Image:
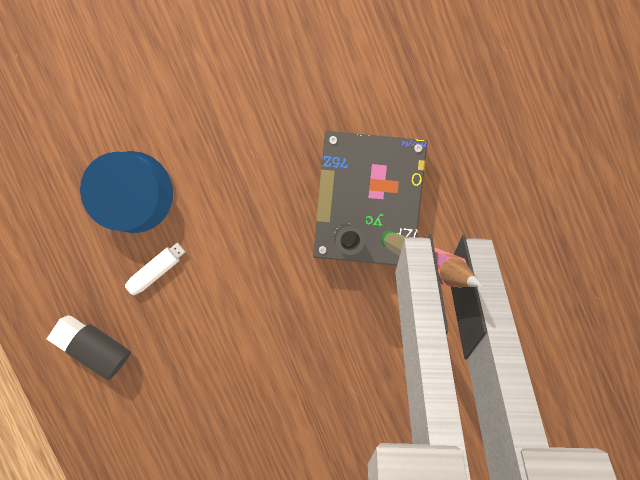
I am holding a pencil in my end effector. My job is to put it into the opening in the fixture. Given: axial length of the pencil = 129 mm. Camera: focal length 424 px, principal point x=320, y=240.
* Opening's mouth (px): x=350, y=240
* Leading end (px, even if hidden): x=388, y=238
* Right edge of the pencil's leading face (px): x=394, y=238
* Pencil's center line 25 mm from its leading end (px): x=396, y=243
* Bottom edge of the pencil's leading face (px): x=388, y=245
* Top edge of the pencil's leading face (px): x=388, y=232
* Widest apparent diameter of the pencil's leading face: 13 px
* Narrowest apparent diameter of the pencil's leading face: 13 px
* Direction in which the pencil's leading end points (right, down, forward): [0.00, -0.08, 1.00]
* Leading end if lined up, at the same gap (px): x=350, y=240
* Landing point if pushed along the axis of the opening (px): x=388, y=238
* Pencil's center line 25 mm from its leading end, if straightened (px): x=396, y=243
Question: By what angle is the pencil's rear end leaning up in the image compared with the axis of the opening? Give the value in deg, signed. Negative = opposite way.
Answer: 0
